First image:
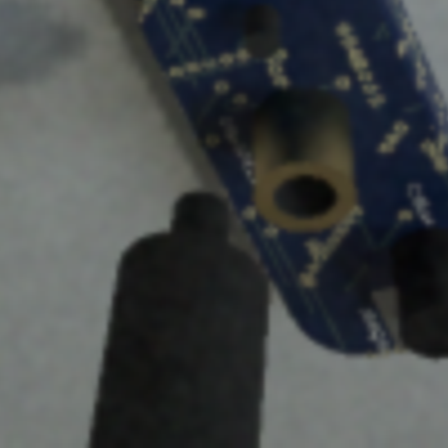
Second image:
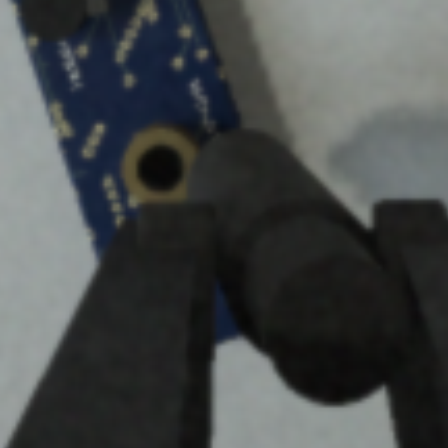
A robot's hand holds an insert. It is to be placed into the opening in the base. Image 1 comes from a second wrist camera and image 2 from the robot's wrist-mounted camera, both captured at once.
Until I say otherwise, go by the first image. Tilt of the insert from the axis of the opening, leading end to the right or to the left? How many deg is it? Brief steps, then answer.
Leading end at (202, 209)
10 mm back along its center line: (185, 348)
If it were straight, that would be at (200, 349)
The difference has a component of 14.5 px to the left
At about 12.26 px/mm, that's 14.5 / 12.26 = 1.2 mm
Its rear end leans asin(1.2 / 10) = 7° that way, so its leading end points to the right
Answer: 7 degrees right
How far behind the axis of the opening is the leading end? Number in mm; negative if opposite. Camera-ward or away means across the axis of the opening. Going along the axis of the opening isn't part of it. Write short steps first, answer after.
Leading end at (202, 209), opening at (305, 197)
Gap along the axis ≈ 1.5 mm
Pushed straight in, it lands at (202, 190)
Its miss has a component of 8.0 px toward the viewer
Scale that way ≈ 7.49 px/mm
Offset = 8.0 / 7.49 = 1.1 mm
Answer: -1.1
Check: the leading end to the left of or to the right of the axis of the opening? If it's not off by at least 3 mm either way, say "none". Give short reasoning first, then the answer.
Leading end at (202, 209), opening at (305, 197)
Gap along the axis ≈ 1.5 mm
Pushed straight in, it lands at (202, 190)
Its miss has a component of 102.8 px to the left
Scale that way ≈ 11.1 px/mm
Offset = 102.8 / 11.1 = 9.3 mm
Answer: Left
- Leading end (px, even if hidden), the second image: (238, 178)
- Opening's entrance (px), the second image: (160, 168)
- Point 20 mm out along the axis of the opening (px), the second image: (148, 203)
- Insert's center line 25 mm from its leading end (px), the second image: (268, 224)
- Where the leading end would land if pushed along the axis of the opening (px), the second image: (238, 175)
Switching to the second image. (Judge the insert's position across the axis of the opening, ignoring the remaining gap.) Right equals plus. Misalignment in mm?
9.3 mm
